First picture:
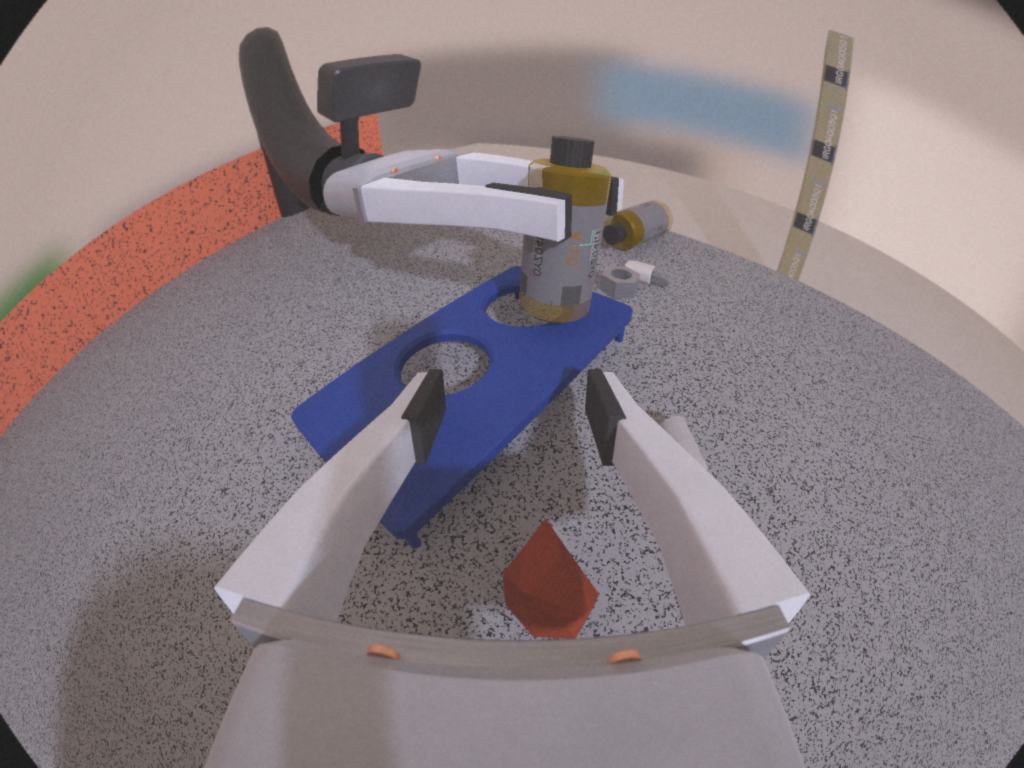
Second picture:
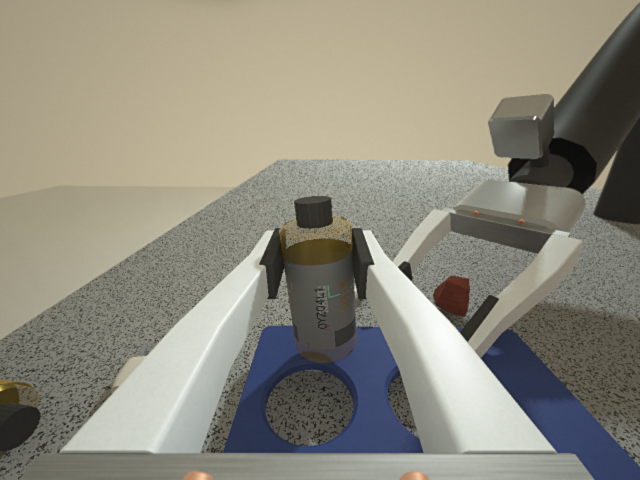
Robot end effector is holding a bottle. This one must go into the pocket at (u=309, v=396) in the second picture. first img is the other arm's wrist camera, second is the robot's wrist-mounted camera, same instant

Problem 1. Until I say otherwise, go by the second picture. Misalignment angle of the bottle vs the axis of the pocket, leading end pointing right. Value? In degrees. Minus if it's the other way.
5
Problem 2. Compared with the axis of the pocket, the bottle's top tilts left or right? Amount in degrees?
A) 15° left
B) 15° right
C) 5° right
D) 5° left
D
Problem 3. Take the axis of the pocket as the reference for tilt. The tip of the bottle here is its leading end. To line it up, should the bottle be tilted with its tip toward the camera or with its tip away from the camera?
Tilt it 2° with its tip away from the camera.
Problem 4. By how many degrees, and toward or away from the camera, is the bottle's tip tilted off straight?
2 degrees, toward the camera.
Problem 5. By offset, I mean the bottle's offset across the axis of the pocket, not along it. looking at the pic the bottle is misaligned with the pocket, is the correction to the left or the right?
to the left
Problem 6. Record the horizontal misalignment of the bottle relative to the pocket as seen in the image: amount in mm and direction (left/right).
9.2 mm right
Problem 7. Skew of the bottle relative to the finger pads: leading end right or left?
Right
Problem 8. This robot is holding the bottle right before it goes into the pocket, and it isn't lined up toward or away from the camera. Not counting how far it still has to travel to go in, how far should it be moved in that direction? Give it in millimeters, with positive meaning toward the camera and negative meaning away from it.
+26.4 mm
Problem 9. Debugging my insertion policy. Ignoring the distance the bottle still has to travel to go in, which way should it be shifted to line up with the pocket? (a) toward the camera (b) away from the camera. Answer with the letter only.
a
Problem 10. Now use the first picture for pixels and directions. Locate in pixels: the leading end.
(554, 306)
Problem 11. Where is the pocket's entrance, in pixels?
(524, 301)
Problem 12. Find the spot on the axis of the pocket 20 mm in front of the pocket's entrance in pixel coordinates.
(523, 271)
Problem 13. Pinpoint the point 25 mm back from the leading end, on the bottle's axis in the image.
(559, 262)
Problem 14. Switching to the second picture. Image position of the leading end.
(326, 342)
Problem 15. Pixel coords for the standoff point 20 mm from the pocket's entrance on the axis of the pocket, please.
(309, 367)
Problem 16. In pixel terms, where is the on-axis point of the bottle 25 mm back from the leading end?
(322, 306)
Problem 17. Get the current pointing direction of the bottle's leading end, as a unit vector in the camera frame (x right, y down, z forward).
[0.08, 0.93, 0.35]
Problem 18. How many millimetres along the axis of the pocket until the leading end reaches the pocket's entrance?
11.4 mm
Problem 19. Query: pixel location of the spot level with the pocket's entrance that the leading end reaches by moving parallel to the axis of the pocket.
(326, 356)
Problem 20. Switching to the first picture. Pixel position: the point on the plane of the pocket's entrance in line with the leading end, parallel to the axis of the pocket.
(553, 324)
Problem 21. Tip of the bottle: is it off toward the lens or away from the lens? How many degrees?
Toward the lens, 3°
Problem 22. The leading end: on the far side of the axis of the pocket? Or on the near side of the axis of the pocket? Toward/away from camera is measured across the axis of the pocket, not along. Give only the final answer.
Near side
